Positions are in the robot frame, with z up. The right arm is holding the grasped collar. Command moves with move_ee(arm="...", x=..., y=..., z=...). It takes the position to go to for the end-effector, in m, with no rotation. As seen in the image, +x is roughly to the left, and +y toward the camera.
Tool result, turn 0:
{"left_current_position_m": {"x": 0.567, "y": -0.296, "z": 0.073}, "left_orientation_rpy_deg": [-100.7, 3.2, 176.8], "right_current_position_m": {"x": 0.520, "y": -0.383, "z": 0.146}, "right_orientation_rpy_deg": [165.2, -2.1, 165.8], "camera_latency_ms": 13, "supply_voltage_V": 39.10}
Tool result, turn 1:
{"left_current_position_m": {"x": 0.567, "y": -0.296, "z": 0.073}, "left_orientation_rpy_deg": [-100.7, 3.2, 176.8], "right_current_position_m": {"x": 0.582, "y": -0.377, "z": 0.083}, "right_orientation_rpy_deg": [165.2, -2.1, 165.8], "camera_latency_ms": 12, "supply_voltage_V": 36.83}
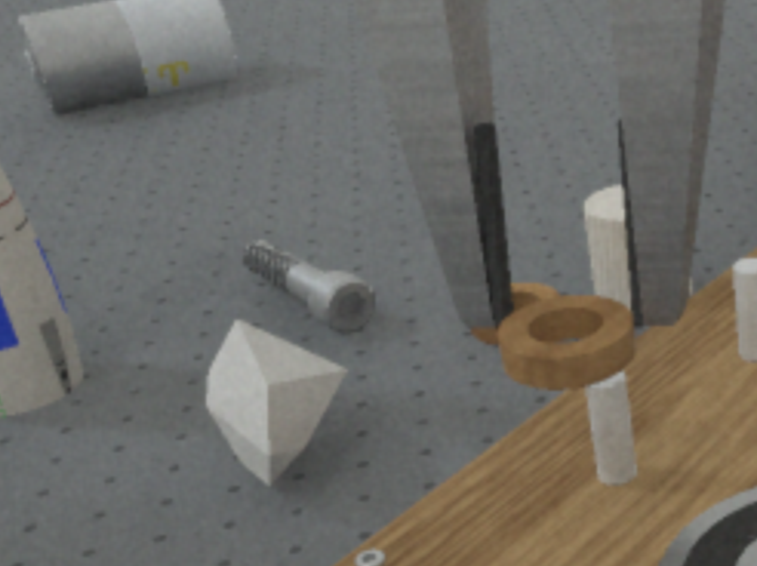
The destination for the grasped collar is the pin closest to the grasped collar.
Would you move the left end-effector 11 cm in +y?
move_ee(arm="left", x=0.567, y=-0.186, z=0.073)
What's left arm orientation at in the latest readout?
[-100.7, 3.2, 176.8]
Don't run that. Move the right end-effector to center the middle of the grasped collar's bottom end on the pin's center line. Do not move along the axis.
move_ee(arm="right", x=0.578, y=-0.392, z=0.083)
